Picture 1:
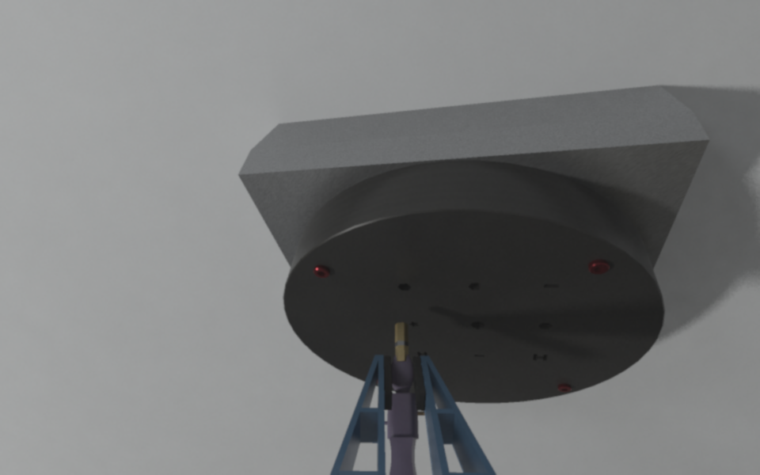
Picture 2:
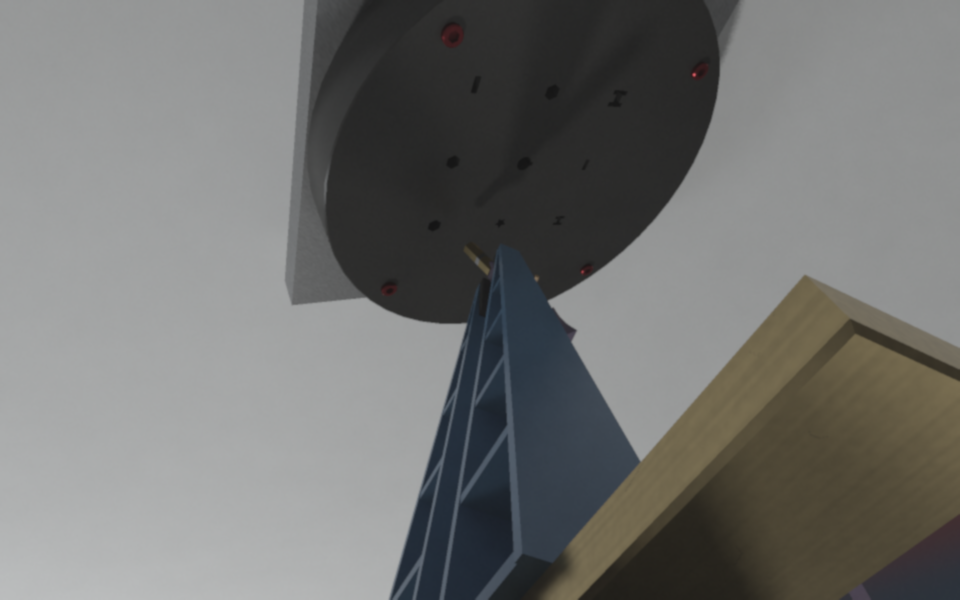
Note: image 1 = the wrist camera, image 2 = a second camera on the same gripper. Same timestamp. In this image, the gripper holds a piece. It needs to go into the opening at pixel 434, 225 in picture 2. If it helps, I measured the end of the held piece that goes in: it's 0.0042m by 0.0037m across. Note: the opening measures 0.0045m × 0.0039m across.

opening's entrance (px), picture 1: (404, 287)
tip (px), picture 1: (401, 324)
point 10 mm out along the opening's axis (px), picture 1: (401, 313)
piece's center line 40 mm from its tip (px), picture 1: (403, 462)
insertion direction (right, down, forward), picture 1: [0.13, -0.75, 0.65]
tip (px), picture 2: (468, 246)
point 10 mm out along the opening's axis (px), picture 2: (446, 247)
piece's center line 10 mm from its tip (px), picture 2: (488, 266)
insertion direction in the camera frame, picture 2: [-0.40, -0.72, 0.57]
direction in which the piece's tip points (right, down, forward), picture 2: [-0.58, -0.63, 0.51]
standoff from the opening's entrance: 9 mm
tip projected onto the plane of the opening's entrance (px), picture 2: (458, 228)
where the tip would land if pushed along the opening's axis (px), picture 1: (403, 301)

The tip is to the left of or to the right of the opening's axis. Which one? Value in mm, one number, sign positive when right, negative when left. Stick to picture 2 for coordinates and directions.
6

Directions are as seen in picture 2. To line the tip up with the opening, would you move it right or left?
left

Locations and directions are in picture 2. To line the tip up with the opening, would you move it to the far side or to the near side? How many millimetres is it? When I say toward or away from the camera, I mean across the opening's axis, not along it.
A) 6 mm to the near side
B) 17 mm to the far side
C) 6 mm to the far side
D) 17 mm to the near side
A

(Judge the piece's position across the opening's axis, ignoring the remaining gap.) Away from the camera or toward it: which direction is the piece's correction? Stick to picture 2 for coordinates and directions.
Toward the camera.

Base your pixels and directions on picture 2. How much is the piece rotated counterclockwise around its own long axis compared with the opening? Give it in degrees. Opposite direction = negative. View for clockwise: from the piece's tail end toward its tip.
-1

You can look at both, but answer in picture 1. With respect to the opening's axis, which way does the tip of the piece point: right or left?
left

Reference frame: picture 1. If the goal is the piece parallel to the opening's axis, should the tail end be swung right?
no

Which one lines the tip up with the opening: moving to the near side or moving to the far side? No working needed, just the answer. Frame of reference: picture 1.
near side

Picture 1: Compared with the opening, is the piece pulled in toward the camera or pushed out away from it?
Pushed out
